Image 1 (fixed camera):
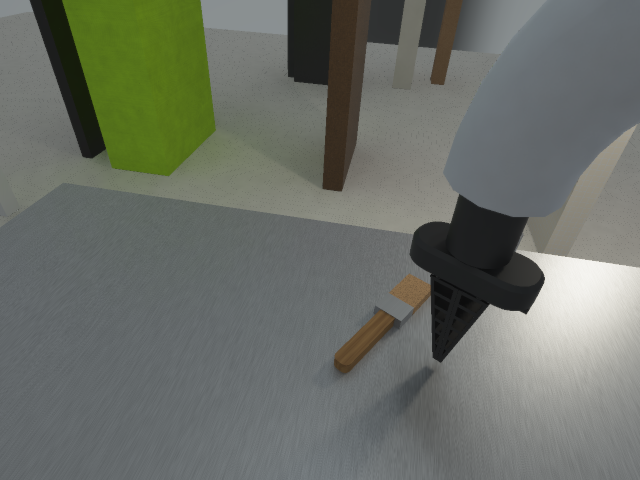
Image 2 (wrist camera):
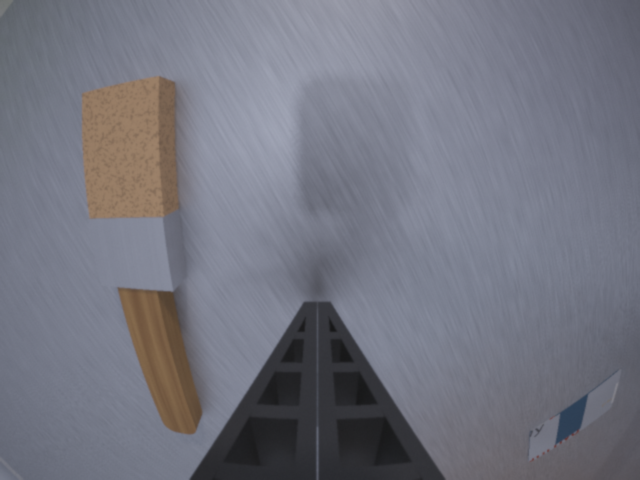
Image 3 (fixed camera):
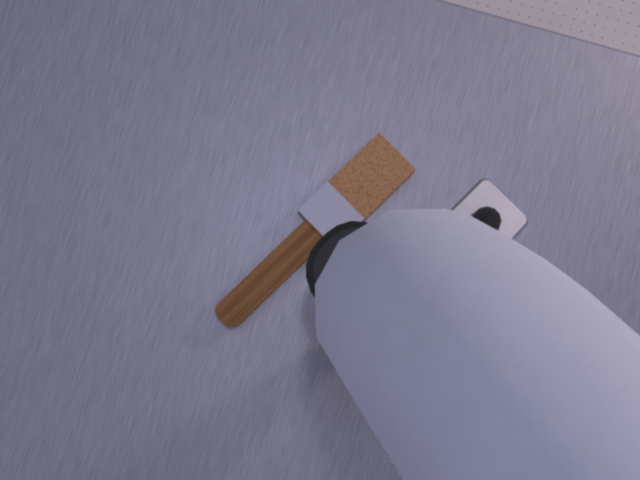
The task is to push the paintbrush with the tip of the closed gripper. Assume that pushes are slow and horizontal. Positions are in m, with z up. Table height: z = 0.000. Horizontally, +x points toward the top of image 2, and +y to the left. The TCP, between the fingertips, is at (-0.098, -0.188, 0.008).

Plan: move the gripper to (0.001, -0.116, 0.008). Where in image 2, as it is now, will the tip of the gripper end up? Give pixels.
(109, 41)

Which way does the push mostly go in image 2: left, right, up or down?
up

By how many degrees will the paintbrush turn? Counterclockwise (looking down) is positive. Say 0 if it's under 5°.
12
